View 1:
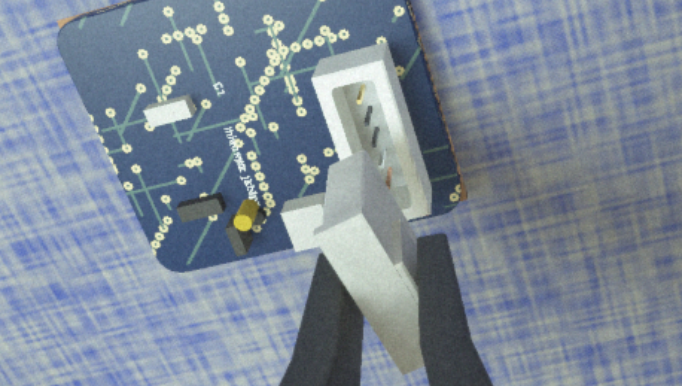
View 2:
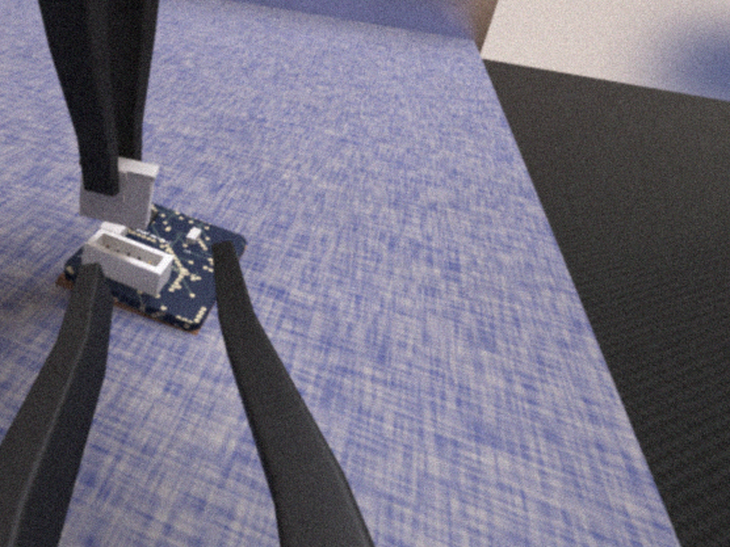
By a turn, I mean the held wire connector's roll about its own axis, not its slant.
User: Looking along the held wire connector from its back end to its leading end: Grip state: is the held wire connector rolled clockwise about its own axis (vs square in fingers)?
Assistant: no
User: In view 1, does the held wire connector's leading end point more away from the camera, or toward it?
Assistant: away
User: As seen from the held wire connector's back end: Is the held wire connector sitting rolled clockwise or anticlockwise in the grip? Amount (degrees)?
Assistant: anticlockwise, 15.3°
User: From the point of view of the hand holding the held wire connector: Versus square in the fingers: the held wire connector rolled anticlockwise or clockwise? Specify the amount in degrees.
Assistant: anticlockwise, 15.3°
